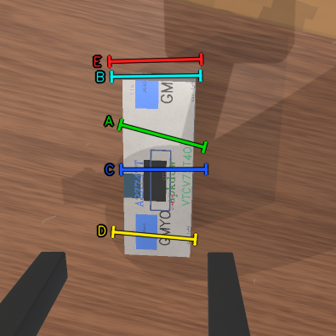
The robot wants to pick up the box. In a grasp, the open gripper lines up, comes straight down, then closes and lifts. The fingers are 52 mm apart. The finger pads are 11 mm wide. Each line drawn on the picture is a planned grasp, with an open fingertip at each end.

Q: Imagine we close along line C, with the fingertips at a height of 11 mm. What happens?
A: It's held firmly, and lifts cleanly.
